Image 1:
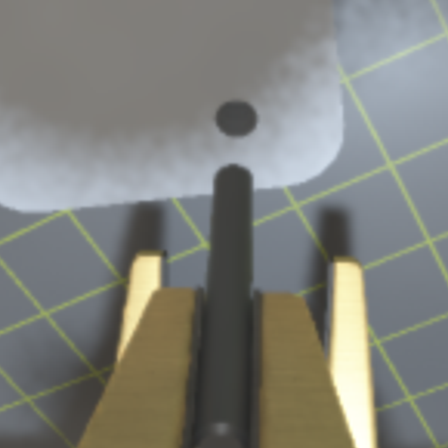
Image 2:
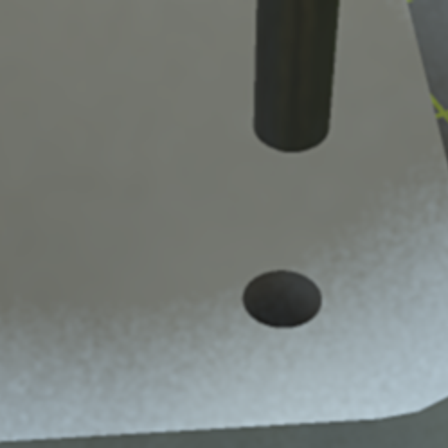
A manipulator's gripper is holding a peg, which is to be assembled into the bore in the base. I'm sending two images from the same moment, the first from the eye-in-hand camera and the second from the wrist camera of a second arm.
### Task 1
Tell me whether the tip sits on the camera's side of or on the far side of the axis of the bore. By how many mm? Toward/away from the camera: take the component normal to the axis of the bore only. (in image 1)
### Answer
0.0 mm
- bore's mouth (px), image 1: (236, 119)
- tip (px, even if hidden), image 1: (233, 178)
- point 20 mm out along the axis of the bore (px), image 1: (233, 188)
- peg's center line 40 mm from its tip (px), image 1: (223, 383)
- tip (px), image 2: (290, 134)
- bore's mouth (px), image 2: (282, 298)
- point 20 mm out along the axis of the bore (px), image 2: (292, 104)
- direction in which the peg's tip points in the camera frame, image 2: [-0.01, 0.57, 0.82]
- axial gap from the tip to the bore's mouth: 17.3 mm
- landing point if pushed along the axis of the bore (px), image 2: (282, 298)
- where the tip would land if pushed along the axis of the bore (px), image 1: (236, 119)
